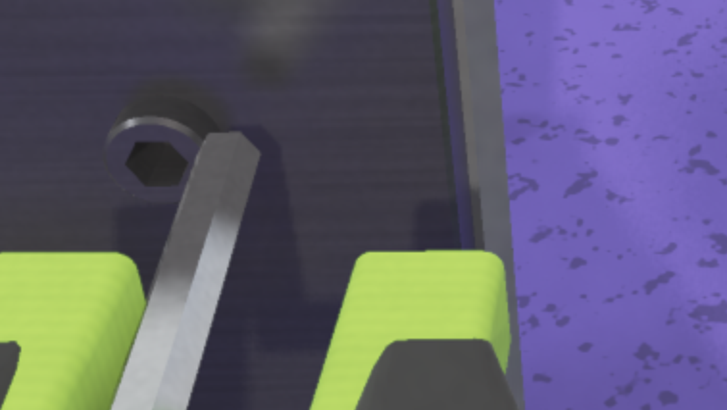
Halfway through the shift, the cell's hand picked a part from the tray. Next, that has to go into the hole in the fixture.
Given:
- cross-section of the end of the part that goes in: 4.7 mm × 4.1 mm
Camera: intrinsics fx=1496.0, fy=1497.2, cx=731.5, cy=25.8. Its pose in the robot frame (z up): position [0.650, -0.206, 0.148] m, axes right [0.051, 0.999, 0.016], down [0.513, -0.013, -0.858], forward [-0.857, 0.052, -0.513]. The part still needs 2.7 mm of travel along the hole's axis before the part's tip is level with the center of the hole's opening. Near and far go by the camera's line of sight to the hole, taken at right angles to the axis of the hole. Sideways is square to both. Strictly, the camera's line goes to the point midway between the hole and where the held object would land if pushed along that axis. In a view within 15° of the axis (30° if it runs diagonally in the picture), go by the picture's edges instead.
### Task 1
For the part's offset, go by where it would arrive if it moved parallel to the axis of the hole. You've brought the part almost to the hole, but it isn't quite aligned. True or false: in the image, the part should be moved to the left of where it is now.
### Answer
True
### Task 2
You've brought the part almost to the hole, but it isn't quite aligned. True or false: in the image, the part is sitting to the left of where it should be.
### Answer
False
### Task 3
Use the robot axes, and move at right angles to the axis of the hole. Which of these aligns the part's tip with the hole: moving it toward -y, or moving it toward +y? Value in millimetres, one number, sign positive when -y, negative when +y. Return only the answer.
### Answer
6.6
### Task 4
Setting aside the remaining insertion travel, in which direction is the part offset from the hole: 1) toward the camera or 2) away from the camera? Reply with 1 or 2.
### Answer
1
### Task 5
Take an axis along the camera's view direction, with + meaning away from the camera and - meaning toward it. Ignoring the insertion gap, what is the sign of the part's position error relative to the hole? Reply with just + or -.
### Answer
-
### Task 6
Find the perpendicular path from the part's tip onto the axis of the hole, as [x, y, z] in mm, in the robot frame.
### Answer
[0.0, -6.6, -2.9]
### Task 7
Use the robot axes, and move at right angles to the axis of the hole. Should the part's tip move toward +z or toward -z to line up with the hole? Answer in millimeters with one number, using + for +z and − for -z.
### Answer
-2.9
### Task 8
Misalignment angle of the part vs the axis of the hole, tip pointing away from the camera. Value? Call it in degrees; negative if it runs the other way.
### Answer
1
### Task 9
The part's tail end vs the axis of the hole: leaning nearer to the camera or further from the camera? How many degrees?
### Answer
nearer, 1 degree
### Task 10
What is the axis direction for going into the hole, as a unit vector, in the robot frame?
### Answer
[-1.00, 0.00, 0.00]
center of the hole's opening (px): (157, 164)
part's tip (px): (229, 152)
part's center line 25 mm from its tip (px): (152, 390)
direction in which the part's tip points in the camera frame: [-0.10, -0.51, 0.85]
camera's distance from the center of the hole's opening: 12.5 cm
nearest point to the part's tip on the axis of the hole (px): (147, 185)
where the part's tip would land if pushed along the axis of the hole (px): (237, 132)
